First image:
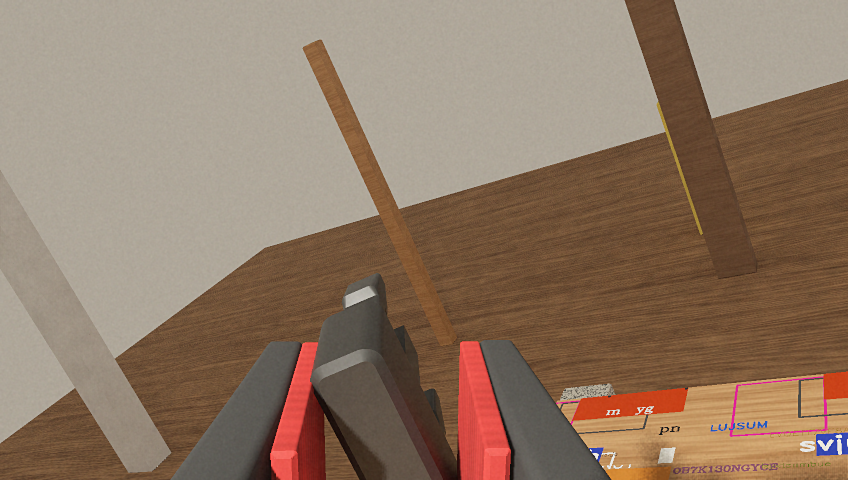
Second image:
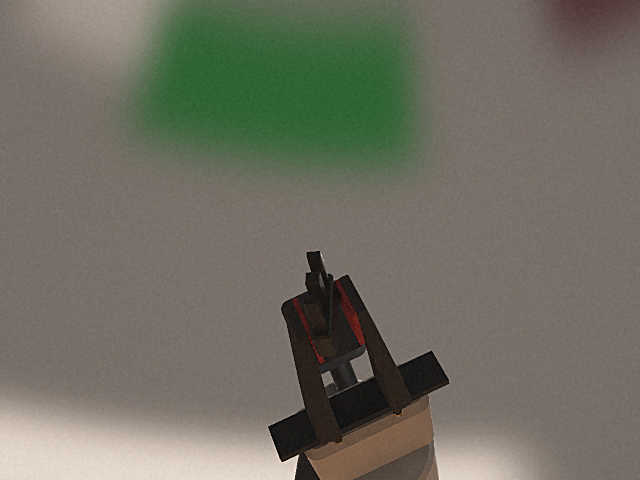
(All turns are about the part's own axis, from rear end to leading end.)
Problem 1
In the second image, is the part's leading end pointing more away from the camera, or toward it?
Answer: toward
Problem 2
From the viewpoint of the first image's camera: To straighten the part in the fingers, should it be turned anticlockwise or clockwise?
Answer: clockwise
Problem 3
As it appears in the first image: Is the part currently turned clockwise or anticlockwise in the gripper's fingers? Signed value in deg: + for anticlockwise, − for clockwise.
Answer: 24.0
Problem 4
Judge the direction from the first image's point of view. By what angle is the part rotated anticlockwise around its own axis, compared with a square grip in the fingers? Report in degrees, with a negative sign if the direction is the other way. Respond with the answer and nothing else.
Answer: 24.0
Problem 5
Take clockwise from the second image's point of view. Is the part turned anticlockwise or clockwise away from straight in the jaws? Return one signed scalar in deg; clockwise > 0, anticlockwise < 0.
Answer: 24.0
